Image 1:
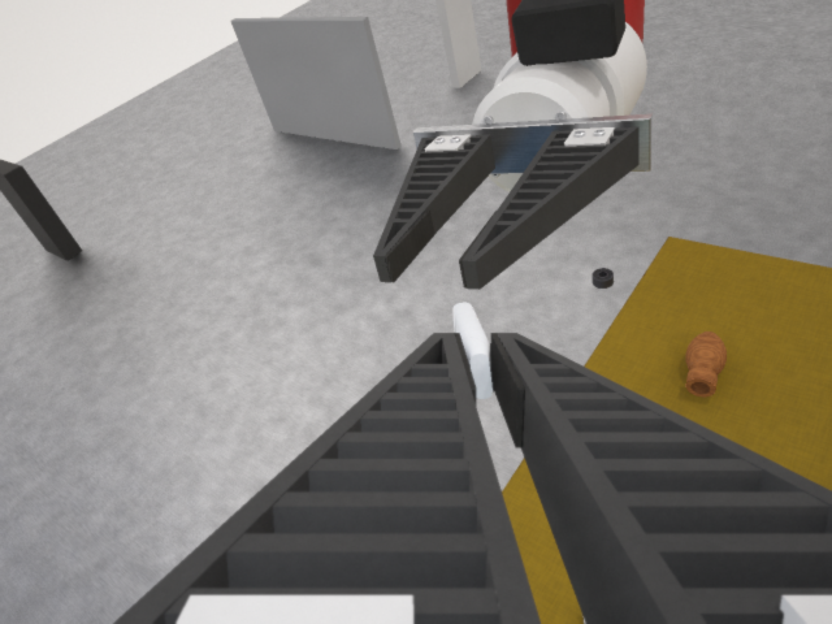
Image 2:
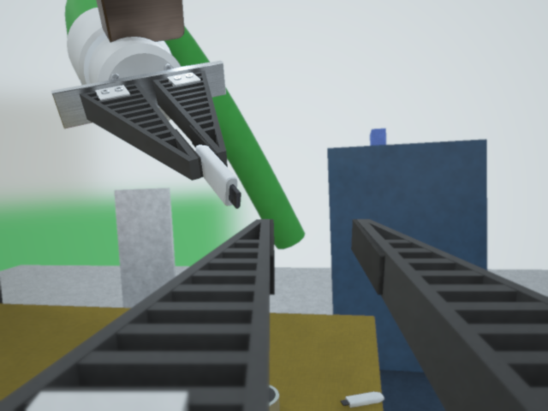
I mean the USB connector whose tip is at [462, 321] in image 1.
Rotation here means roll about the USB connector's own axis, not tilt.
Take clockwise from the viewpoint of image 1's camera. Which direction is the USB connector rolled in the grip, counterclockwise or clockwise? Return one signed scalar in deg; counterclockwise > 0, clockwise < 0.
8.3
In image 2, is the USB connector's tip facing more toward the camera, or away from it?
toward
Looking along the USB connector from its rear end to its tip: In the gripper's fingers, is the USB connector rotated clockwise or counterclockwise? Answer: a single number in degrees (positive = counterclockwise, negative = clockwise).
8.3
